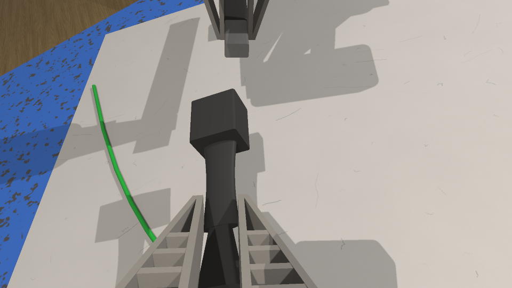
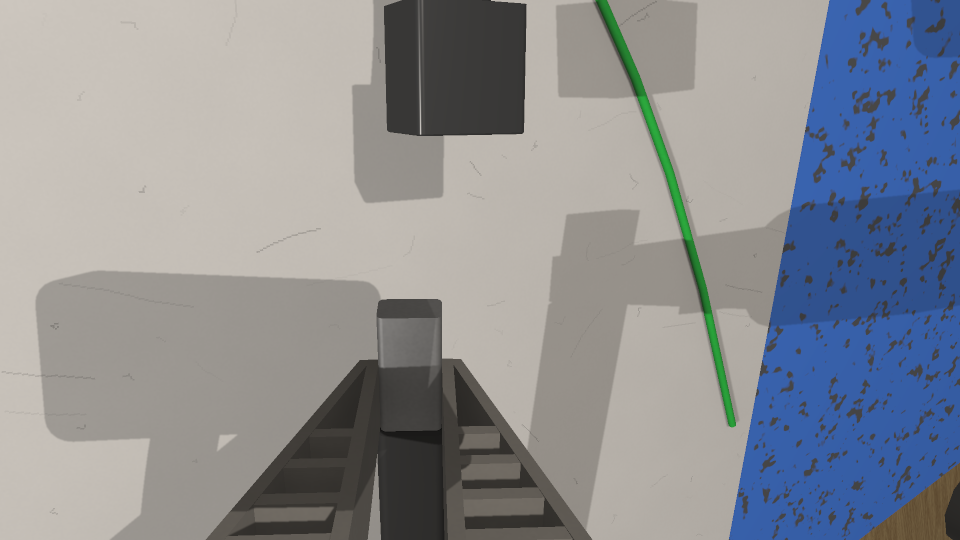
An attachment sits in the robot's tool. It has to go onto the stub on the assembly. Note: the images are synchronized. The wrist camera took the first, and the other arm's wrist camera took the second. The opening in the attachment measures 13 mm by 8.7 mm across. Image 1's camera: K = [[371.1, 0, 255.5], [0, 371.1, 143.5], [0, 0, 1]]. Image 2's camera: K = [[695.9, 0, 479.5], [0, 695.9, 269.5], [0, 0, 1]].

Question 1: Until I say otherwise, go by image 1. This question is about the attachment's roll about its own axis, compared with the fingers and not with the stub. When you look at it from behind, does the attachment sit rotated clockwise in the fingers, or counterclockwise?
counterclockwise
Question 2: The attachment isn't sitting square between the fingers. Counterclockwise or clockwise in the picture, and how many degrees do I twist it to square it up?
Clockwise, 23°
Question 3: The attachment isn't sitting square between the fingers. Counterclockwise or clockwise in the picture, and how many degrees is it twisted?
Counterclockwise, 23°
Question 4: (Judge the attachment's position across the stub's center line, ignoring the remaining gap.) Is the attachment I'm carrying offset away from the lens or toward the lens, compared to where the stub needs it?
It's offset away from the lens.
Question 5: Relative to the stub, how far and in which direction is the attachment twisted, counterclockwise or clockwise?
It's twisted 23° counterclockwise.
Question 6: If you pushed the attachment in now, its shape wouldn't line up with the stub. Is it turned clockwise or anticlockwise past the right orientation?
It's turned anticlockwise past it.
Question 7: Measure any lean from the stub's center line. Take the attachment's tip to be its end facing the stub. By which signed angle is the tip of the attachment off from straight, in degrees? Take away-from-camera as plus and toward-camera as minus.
-10°
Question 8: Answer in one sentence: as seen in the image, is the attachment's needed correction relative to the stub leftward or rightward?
Its needed correction is rightward.
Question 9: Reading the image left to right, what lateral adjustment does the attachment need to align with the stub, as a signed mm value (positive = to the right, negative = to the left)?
+8.4 mm
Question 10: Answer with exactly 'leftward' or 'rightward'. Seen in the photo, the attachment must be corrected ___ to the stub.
rightward
